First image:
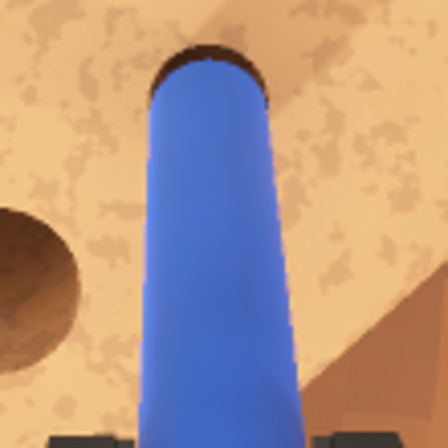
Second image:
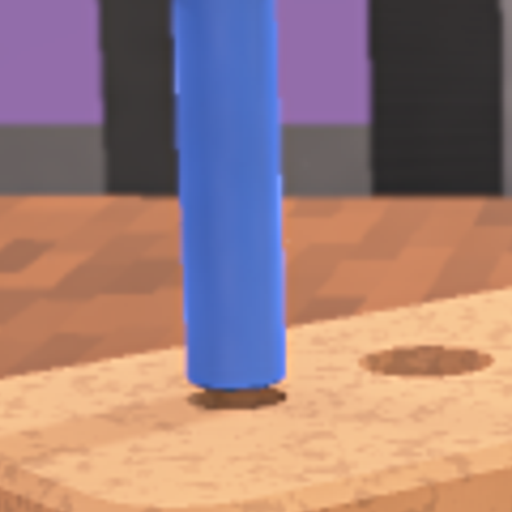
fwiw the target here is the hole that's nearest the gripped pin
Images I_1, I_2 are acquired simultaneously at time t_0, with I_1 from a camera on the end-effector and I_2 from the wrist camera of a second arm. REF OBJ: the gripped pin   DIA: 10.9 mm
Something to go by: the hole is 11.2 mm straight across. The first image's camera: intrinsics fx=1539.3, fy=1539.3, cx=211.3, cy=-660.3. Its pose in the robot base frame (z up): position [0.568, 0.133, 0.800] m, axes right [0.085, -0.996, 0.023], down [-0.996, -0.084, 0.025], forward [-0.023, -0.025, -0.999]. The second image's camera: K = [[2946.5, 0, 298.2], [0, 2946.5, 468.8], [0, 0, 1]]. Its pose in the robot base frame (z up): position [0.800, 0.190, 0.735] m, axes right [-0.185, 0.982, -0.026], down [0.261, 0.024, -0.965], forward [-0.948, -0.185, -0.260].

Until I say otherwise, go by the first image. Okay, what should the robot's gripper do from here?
It's lined up and straight, so slide it straight in.
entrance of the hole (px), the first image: (208, 103)
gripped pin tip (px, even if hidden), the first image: (208, 116)
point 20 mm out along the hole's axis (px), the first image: (213, 233)
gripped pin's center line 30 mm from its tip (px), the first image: (217, 332)
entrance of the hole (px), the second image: (236, 398)
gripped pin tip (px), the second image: (236, 380)
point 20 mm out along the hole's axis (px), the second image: (231, 217)
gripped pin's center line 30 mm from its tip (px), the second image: (227, 107)
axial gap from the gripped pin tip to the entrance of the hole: 1.9 mm
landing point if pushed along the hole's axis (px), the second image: (237, 397)
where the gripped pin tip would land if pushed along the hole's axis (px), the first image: (208, 105)
